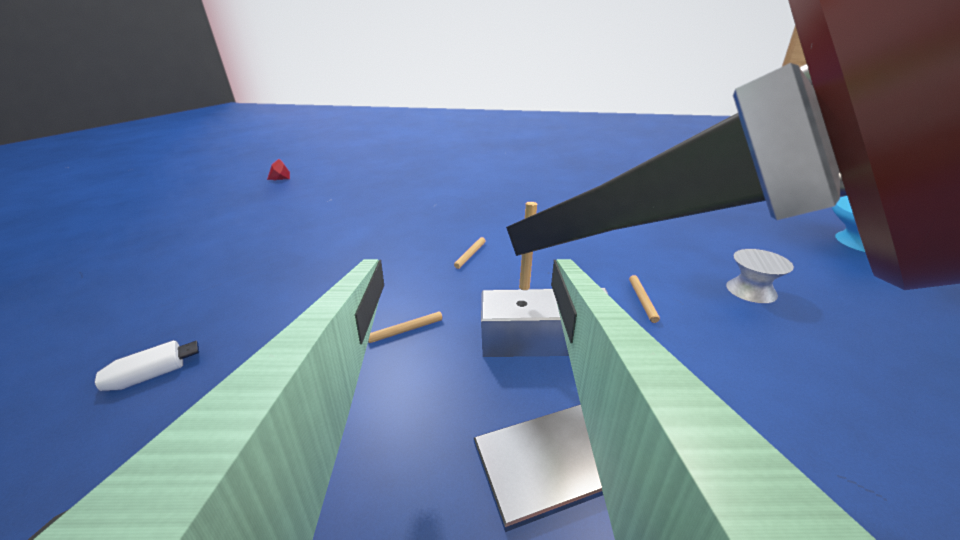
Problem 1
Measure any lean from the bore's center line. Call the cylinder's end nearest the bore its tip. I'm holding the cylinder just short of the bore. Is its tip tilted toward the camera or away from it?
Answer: Toward the camera.

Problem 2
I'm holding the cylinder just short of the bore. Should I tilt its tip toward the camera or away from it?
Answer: Away from the camera.

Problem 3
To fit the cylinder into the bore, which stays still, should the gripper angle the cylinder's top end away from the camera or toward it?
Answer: Angle the top end 10 degrees toward the camera.

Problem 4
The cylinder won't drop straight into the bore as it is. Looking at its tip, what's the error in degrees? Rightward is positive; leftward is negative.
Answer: -3°

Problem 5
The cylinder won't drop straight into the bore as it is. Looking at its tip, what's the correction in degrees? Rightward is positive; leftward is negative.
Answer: +3°

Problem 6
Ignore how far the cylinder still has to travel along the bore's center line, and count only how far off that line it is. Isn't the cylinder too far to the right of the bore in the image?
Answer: Yes

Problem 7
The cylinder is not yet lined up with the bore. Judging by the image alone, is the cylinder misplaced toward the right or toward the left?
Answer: Toward the right
